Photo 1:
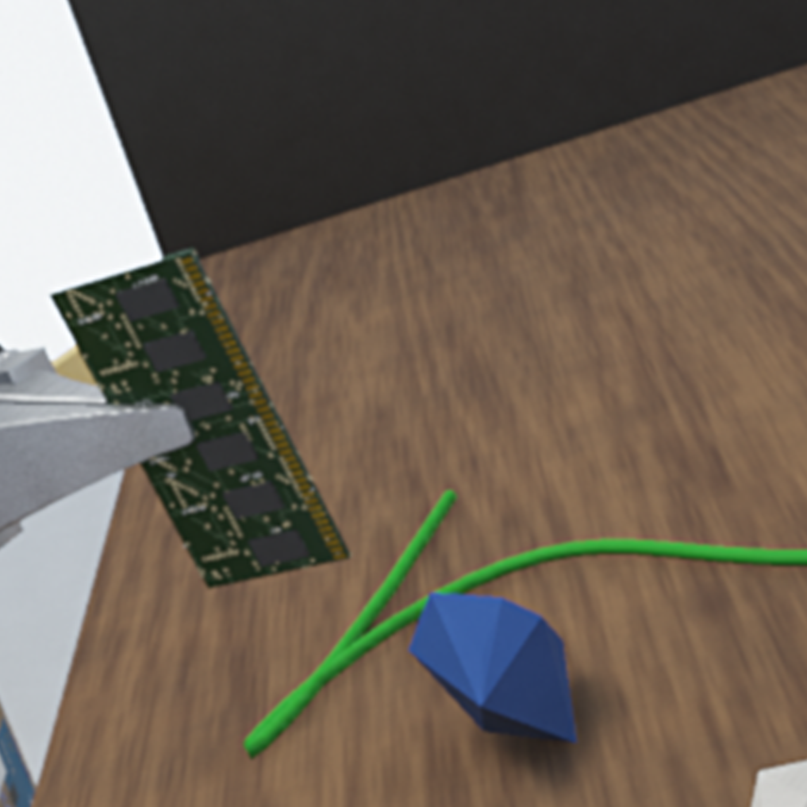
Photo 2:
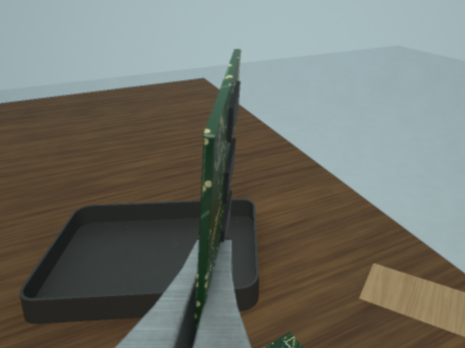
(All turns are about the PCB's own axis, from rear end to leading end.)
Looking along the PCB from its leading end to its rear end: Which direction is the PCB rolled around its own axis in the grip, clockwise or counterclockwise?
Counterclockwise
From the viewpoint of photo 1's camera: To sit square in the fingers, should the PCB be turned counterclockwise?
No
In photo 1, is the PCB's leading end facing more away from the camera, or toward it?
Toward
